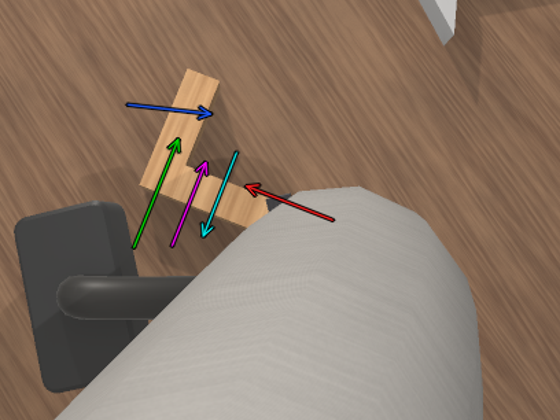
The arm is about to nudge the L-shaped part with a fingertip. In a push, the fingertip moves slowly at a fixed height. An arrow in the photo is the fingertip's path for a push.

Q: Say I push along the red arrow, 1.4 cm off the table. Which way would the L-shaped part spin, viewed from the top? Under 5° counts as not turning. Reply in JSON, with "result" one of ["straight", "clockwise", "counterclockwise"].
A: {"result": "straight"}

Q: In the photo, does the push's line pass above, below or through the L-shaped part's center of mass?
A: Through it

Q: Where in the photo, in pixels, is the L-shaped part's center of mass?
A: (204, 167)

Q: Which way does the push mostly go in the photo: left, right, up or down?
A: left
